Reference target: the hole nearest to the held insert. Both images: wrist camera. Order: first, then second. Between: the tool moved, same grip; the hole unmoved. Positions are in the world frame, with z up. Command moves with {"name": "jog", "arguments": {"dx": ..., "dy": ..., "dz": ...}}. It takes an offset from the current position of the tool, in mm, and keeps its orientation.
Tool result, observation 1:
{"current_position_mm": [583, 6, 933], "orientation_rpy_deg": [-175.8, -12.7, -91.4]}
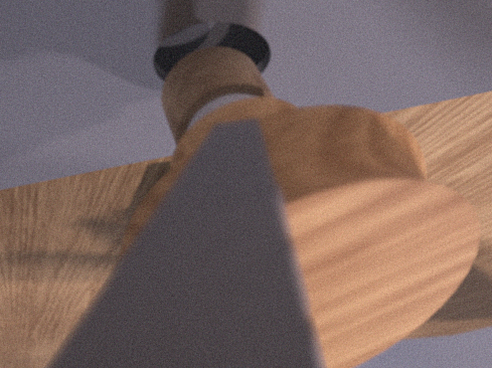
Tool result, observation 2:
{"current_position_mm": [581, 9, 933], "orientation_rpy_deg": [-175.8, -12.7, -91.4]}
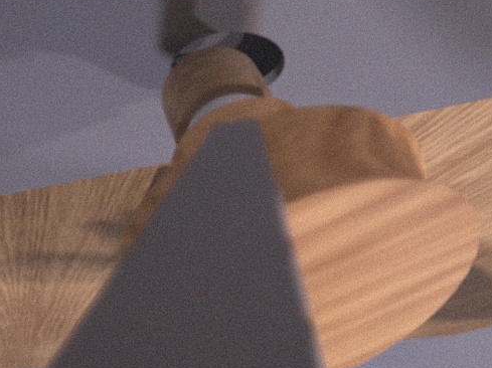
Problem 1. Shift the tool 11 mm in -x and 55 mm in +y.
{"name": "jog", "arguments": {"dx": -11, "dy": 55, "dz": 0}}
